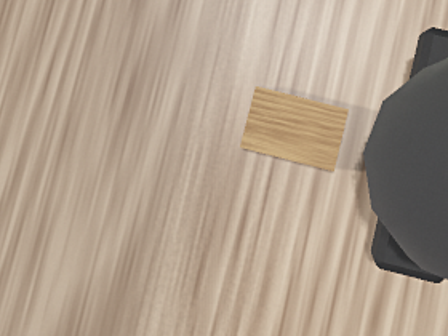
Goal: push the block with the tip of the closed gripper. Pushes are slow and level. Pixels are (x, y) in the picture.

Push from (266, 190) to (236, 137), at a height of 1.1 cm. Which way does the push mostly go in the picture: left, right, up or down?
up

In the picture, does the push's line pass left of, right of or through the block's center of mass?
Left of it

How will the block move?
It slides, and turns clockwise by about 20° (seen from above).
